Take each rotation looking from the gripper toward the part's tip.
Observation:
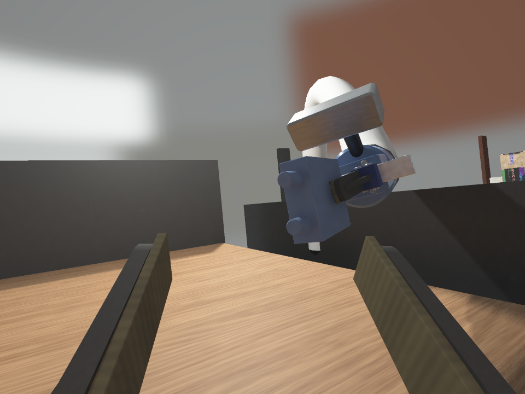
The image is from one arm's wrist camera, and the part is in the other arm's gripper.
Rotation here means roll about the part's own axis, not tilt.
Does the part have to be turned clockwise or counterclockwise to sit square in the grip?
Clockwise
